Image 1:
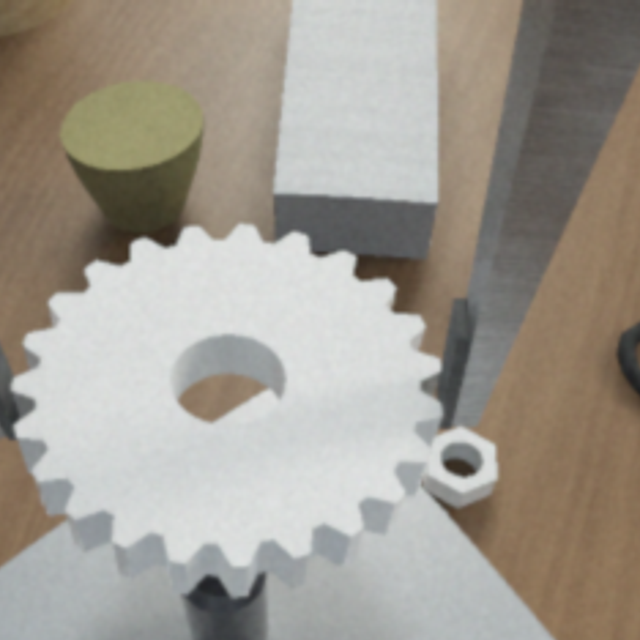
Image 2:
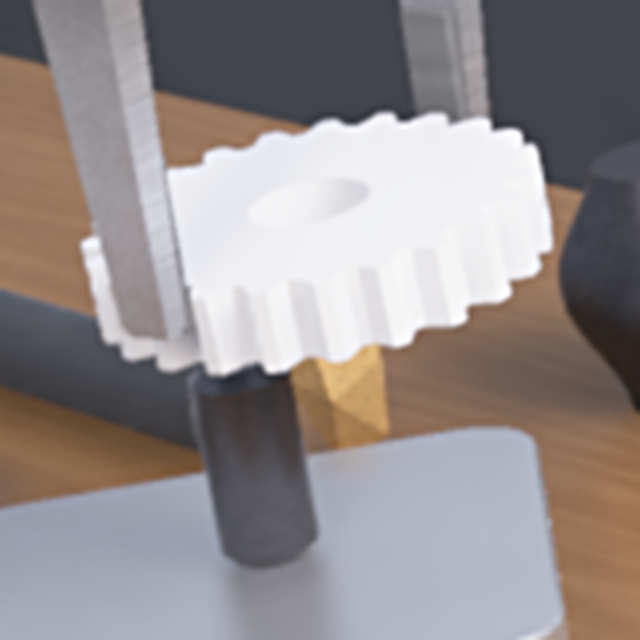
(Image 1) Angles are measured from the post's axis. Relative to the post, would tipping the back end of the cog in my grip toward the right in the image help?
No
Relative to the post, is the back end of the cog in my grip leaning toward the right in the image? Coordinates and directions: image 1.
Yes
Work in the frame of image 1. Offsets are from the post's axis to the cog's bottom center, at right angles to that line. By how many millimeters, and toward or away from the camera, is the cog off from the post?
18.5 mm away from the camera.
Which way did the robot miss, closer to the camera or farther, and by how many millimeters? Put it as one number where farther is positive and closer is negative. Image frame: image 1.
+18.5 mm
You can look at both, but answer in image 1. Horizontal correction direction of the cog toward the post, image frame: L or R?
L
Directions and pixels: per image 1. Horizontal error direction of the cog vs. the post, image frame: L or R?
R
